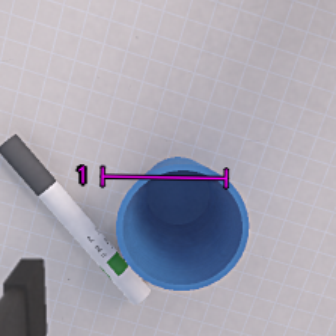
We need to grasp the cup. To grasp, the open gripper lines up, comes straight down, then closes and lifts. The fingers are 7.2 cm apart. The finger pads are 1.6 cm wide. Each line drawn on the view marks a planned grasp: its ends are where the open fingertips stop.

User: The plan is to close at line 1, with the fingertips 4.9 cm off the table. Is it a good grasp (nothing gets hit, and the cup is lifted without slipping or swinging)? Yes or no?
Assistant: No
